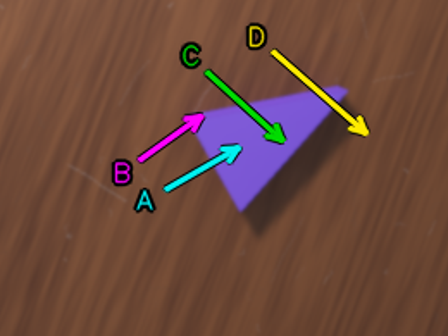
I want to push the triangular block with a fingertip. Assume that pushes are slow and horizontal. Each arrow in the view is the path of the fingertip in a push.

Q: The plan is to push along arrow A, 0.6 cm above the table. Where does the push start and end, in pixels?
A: From (166, 189) to (237, 148)

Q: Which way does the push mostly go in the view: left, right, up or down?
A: right

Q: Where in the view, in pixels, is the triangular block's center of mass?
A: (256, 137)

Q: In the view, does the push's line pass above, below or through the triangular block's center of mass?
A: Through it

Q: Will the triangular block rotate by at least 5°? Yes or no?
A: No
